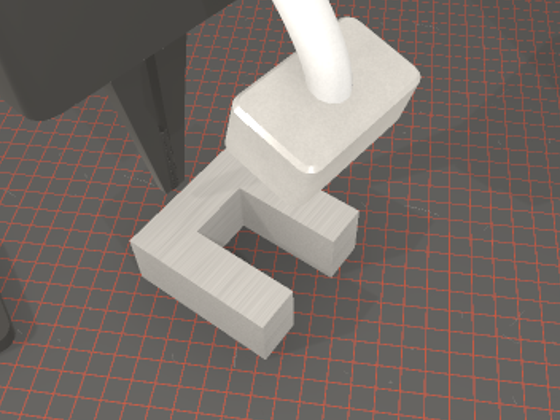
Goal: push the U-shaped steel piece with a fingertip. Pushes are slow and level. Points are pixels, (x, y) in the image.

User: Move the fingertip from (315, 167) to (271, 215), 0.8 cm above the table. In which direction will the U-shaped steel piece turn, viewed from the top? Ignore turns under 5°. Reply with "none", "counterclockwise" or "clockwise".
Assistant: none
